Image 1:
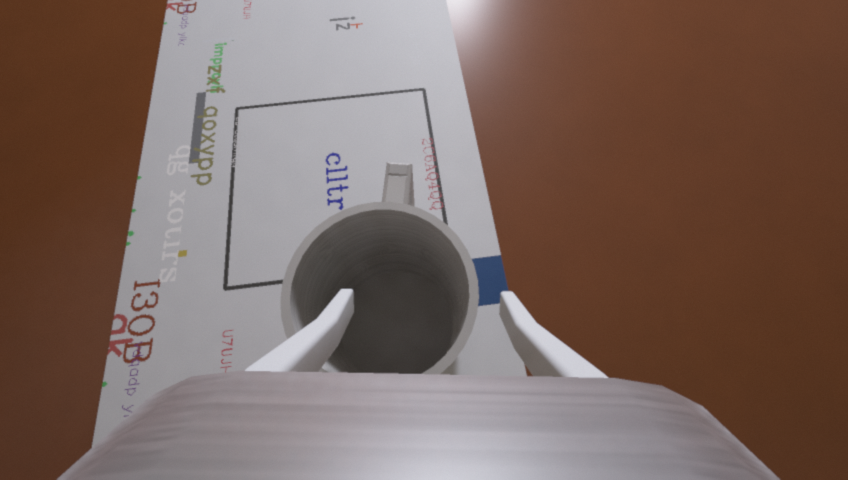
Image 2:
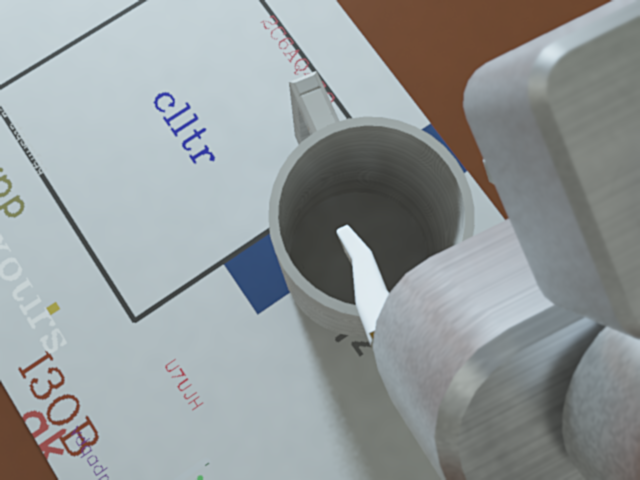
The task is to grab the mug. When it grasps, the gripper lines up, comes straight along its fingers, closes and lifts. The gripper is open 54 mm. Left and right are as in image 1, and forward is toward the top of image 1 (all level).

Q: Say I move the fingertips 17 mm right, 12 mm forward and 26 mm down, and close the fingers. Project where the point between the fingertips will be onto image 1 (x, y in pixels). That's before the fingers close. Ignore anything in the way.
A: [464, 287]

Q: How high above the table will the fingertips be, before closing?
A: 68 mm

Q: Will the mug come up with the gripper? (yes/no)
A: yes

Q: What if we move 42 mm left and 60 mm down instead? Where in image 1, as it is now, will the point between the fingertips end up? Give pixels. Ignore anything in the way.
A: [346, 326]

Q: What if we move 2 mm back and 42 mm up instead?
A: [427, 277]

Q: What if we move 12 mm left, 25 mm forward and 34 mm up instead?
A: [387, 200]

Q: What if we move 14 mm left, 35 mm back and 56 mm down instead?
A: [396, 399]

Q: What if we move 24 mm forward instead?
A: [426, 241]

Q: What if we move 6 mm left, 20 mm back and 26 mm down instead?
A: [411, 363]

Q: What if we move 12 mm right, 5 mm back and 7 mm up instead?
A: [461, 312]
